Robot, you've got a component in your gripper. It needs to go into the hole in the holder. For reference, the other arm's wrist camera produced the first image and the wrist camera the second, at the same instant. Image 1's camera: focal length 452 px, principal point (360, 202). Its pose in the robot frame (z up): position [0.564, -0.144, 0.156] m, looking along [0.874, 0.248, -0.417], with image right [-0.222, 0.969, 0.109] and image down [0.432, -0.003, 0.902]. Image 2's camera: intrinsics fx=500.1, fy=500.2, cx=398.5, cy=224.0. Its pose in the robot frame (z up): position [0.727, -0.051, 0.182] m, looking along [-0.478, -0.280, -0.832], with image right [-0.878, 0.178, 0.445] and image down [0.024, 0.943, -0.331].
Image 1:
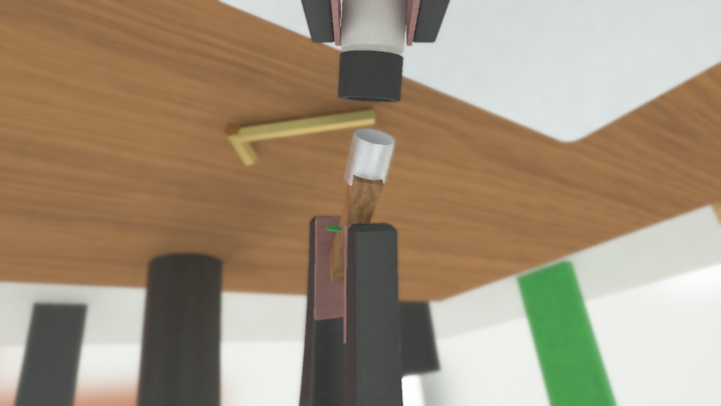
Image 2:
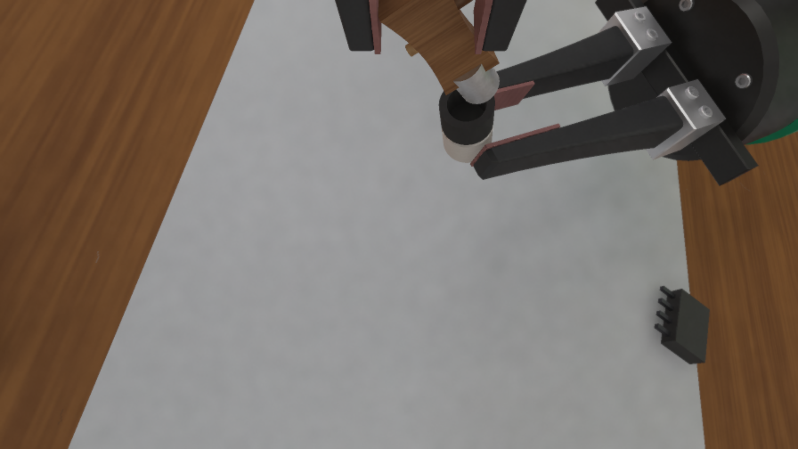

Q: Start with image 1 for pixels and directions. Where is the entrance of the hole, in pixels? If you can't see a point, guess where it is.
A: (369, 99)

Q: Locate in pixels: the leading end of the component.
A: (374, 136)

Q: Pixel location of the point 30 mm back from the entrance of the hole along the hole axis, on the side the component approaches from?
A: (361, 223)

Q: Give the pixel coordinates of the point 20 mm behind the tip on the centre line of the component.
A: (357, 209)

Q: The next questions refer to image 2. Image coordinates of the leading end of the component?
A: (480, 86)

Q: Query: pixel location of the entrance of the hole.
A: (466, 103)

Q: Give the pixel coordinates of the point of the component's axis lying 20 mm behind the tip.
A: (447, 42)

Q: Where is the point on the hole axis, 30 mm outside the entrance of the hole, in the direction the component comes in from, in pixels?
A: (465, 31)

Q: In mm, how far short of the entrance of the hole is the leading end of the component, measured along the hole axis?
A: 8.6 mm

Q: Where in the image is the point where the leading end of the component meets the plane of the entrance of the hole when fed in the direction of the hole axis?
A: (480, 103)

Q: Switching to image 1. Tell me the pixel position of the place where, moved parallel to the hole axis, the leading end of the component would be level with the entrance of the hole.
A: (377, 98)

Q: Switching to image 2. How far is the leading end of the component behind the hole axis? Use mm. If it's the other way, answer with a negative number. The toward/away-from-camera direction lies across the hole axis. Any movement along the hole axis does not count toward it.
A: -0.2

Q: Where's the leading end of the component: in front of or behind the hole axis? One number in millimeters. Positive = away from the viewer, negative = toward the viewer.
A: -0.2

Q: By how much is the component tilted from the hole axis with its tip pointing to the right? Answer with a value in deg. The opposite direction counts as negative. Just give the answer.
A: 22

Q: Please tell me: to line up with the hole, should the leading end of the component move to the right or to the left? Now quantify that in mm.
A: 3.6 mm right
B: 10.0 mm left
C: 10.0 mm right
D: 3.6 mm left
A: D

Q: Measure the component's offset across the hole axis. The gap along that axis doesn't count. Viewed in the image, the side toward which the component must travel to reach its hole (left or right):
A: Left
